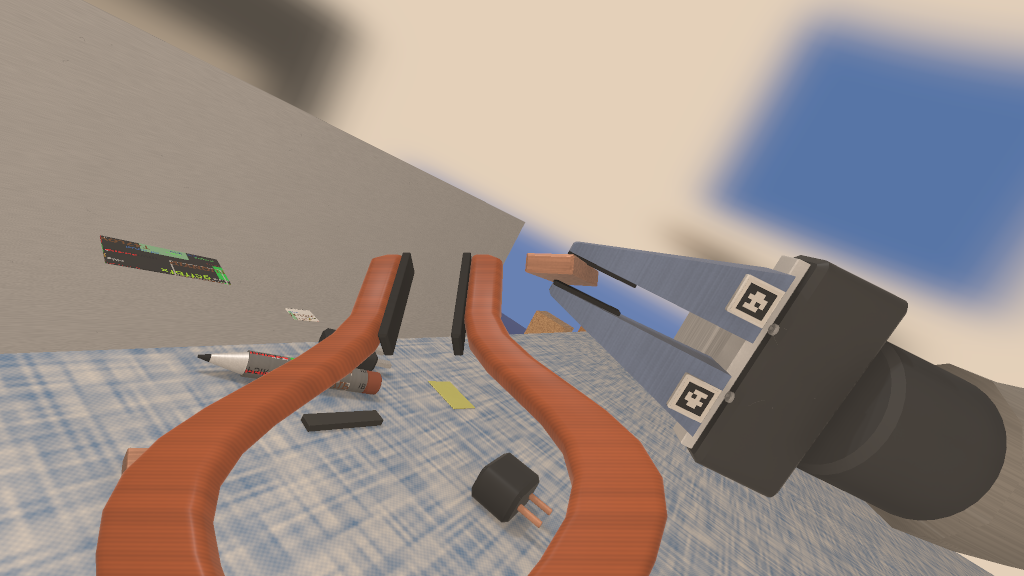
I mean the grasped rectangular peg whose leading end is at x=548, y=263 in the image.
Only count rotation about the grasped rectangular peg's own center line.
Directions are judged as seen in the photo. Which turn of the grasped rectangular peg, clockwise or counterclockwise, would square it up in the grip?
Clockwise
